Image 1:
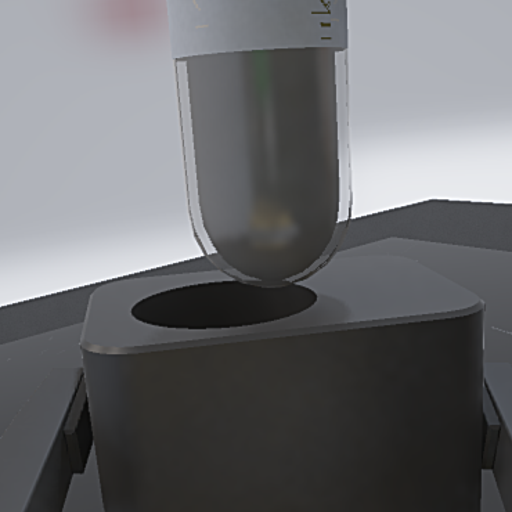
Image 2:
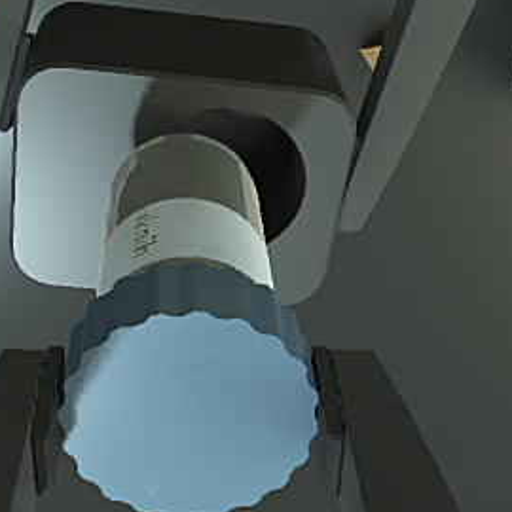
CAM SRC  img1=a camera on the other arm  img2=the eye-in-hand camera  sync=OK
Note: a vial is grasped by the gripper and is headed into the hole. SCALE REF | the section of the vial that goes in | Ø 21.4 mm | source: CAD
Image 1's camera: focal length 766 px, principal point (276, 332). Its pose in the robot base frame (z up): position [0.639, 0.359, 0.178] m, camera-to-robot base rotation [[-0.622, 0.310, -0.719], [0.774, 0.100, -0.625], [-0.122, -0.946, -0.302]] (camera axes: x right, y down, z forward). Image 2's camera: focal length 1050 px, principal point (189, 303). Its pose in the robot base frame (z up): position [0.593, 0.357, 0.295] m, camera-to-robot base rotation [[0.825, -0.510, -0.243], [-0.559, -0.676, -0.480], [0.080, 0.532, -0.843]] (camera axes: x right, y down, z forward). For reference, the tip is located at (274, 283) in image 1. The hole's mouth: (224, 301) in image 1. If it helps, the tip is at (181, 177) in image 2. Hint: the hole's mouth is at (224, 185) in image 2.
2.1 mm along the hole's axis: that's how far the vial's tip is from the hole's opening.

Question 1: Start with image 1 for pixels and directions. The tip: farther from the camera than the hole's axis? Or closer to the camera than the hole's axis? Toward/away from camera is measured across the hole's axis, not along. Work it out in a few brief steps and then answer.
Image 1: tip at (274, 283), hole at (224, 301)
Image 2: tip at (181, 177), hole at (224, 185)
Let g be the gap along the axis, d the offset away from image 1's camera, and s the offset to the right in image 1
s ≈ 6.9 mm
In image 1 it looks 1.9 mm out along the axis: 0.97 g + 0.25 d - 0.01 s = 1.9
In image 2 it looks -1.8 mm out along the axis: 0.43 g + 0.84 d - 0.32 s = -1.8
Solving: g = 2.2 mm, d = -0.6 mm
So: closer
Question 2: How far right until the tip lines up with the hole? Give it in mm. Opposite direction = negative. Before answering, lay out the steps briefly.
Tip at (274, 283), hole at (224, 301)
Gap along the axis ≈ 2.1 mm
Pushed straight in, it lands at (275, 299)
Its miss has a component of 51.3 px right
Scale that way ≈ 7.46 px/mm
Offset = 51.3 / 7.46 = 6.9 mm
So: -6.9
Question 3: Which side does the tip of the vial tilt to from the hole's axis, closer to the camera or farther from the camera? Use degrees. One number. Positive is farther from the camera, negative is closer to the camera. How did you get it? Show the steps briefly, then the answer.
If it were straight, the vial would be seen about 77° from end-on
It's seen about 77° from end-on
Its back end leans 77 - 77 = 0°
So: 0
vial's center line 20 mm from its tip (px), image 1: (265, 128)
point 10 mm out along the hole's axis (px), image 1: (218, 227)
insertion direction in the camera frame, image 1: [0.06, 0.95, 0.29]
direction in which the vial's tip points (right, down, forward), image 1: [0.06, 0.95, 0.29]
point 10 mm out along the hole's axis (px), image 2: (227, 215)
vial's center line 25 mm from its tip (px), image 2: (184, 260)
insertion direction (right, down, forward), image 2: [-0.02, -0.53, 0.85]
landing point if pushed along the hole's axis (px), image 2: (181, 171)
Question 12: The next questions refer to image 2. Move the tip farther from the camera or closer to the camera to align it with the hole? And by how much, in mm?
2.7 mm farther
